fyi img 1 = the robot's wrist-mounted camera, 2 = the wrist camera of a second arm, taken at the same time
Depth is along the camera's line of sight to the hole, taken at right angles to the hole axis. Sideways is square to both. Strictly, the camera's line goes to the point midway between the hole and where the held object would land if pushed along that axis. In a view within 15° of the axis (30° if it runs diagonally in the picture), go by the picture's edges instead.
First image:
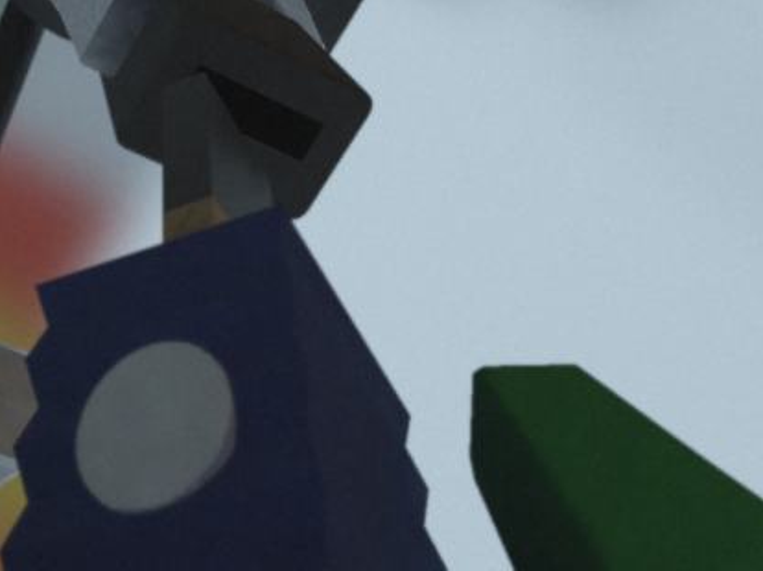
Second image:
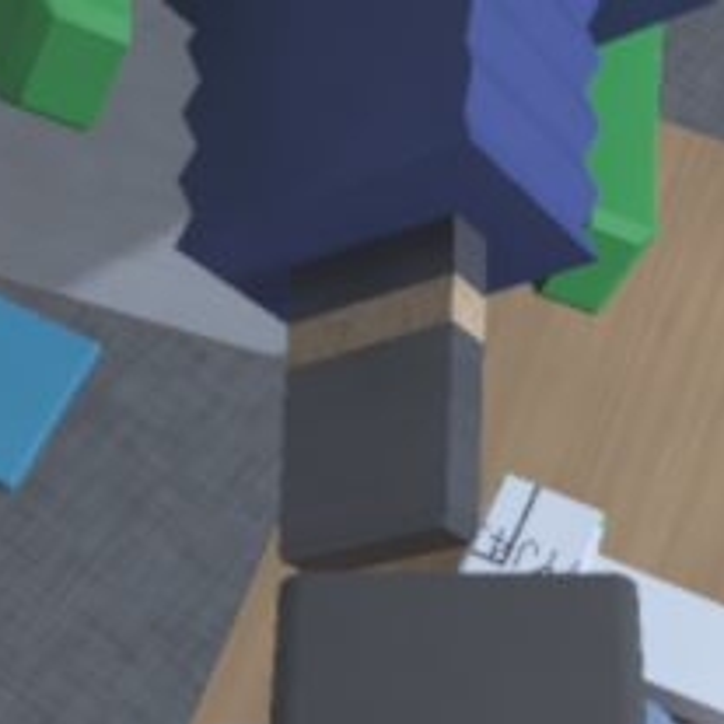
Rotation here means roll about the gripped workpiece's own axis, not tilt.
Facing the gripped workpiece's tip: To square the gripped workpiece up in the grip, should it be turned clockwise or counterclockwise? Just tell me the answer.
Counterclockwise
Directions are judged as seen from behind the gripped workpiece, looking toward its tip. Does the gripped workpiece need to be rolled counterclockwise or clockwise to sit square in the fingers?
Clockwise
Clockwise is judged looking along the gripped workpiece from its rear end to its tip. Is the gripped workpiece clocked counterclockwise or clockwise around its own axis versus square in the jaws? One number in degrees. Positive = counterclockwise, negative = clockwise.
24
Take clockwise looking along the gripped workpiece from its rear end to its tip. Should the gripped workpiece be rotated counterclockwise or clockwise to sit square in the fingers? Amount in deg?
24° clockwise
